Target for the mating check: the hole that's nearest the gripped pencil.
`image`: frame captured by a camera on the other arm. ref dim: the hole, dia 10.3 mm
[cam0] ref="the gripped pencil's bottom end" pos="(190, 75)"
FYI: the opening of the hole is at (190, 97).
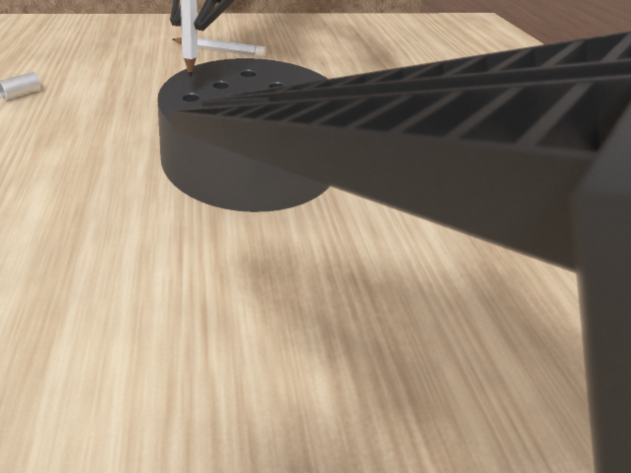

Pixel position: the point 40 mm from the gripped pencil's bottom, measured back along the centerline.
(188, 12)
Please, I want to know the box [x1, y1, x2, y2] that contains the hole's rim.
[182, 93, 199, 101]
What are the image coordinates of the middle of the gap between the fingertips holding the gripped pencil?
(186, 25)
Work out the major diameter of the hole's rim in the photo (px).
17 px
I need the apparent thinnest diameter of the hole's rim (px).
8 px
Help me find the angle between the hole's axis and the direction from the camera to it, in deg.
62 degrees
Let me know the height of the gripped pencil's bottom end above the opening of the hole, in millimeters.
14.5 mm
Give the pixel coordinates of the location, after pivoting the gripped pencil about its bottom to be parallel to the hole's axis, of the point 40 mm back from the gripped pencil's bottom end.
(189, 11)
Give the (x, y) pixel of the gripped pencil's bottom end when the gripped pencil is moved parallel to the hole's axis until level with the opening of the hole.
(190, 97)
